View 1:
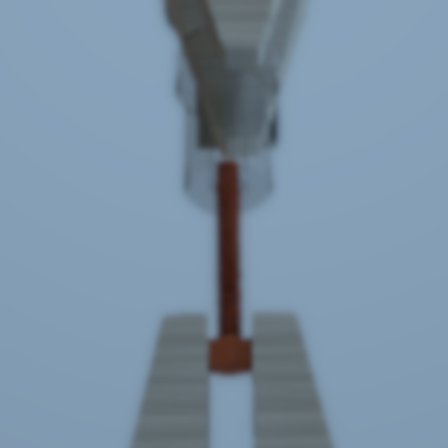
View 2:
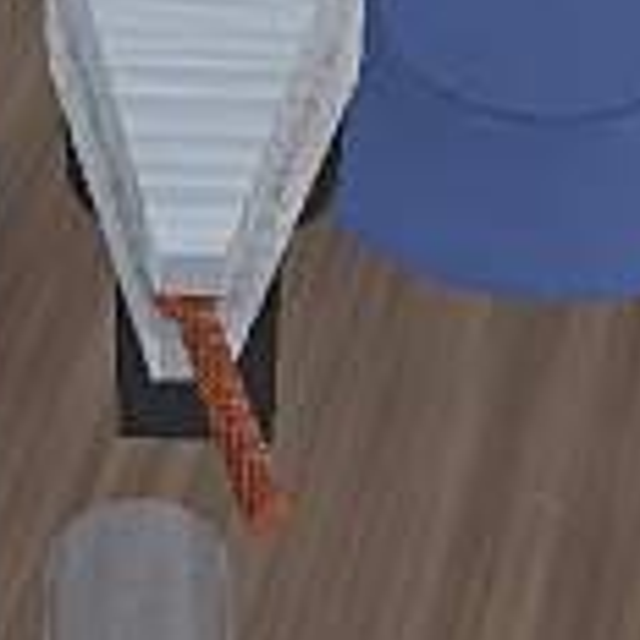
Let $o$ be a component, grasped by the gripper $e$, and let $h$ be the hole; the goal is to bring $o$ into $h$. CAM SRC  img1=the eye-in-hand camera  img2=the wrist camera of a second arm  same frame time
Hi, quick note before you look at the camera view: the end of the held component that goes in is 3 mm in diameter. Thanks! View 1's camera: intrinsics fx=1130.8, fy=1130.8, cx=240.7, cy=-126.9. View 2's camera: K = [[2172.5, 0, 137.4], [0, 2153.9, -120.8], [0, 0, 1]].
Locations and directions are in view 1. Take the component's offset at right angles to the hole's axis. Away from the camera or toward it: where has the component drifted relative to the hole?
Toward it
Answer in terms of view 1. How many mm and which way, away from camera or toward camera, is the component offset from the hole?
8.4 mm toward the camera.
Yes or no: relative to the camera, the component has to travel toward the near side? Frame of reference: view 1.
No
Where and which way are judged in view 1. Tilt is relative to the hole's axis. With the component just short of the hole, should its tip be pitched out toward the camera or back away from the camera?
Back away from the camera
